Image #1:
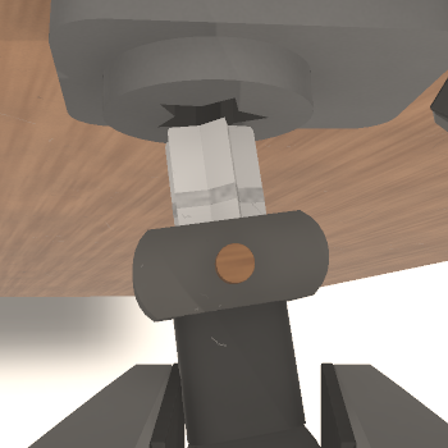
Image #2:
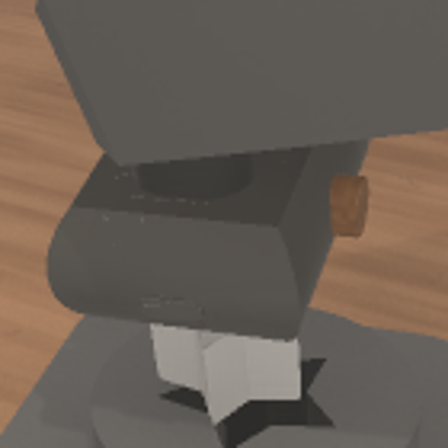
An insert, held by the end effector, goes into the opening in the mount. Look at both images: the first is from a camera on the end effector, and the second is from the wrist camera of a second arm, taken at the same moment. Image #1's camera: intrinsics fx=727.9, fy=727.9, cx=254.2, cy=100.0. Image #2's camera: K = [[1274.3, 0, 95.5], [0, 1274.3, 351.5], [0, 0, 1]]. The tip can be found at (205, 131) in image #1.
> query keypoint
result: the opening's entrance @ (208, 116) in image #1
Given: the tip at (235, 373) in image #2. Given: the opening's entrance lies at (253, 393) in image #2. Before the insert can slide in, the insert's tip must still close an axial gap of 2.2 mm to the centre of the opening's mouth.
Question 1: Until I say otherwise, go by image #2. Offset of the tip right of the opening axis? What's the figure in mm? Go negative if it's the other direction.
-2

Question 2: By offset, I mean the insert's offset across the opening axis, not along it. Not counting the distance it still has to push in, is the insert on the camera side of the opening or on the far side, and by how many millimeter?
On the far side, 1 mm.

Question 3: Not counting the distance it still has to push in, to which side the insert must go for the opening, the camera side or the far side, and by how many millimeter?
To the camera side, 1 mm.

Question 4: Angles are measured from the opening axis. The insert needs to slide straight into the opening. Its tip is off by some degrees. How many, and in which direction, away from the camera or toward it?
6 degrees, away from the camera.

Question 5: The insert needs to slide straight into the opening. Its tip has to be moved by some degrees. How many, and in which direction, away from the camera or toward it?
6 degrees, toward the camera.

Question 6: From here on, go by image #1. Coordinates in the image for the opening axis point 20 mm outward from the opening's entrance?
(210, 221)

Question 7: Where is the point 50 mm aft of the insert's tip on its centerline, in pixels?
(243, 408)

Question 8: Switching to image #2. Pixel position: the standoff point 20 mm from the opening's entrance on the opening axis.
(250, 253)

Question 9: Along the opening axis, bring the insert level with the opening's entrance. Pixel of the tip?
(236, 388)

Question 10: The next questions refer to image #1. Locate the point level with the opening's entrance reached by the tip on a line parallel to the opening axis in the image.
(205, 120)

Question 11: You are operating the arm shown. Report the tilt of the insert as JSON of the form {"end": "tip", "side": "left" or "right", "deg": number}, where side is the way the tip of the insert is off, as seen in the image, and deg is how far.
{"end": "tip", "side": "left", "deg": 7}

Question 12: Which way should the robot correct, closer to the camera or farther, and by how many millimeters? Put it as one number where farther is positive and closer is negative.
-2 mm
